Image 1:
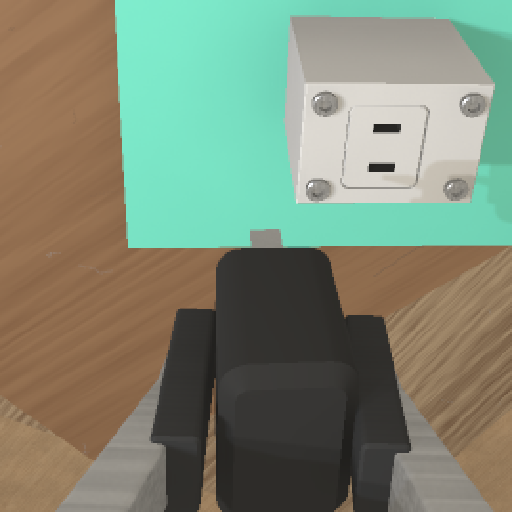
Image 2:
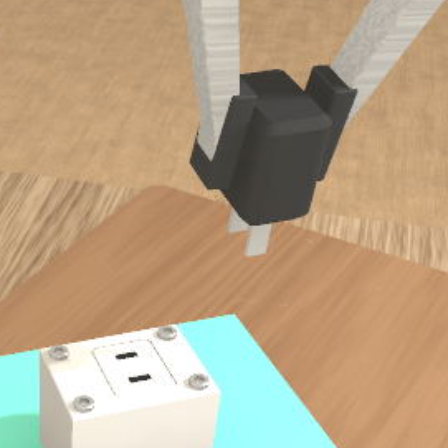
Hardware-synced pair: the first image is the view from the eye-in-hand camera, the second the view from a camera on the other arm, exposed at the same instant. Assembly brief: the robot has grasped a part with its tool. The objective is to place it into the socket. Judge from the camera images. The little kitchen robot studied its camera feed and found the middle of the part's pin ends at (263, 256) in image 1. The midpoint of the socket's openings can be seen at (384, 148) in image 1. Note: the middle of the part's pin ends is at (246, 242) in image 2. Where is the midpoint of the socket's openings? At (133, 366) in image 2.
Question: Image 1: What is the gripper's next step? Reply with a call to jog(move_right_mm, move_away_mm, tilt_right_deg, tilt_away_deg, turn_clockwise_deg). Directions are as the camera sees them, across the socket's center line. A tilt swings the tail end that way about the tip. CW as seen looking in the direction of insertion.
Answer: jog(34.1, 8.7, -2, 5, 0)
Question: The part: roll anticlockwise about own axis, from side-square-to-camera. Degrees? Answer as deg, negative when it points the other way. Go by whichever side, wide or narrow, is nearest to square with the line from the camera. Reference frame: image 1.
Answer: -8
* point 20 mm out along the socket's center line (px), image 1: (400, 192)
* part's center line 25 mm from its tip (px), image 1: (273, 337)
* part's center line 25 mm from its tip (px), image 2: (259, 175)
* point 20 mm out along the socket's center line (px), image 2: (136, 319)
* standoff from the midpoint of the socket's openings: 42.5 mm
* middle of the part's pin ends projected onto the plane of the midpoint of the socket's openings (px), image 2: (229, 348)
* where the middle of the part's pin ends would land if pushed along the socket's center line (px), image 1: (255, 148)
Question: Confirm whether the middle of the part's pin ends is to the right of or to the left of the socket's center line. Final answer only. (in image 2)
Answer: right
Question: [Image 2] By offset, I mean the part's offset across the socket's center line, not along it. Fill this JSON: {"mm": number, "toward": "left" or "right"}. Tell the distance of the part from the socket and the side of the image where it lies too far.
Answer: {"mm": 31.3, "toward": "right"}
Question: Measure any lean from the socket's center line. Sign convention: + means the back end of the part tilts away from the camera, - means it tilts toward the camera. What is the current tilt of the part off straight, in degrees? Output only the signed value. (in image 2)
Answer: -5
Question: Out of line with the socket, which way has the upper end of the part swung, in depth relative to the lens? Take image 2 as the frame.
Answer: Toward the lens
